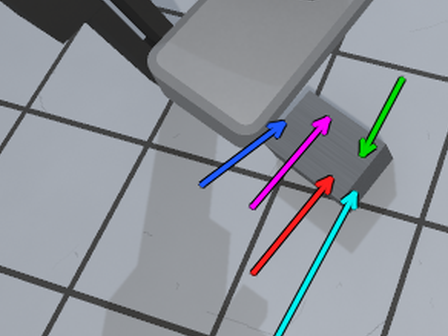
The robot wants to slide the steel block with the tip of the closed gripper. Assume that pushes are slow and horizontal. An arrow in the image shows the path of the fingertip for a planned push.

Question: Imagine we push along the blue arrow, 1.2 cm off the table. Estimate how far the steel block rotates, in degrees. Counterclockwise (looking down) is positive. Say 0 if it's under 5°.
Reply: -38
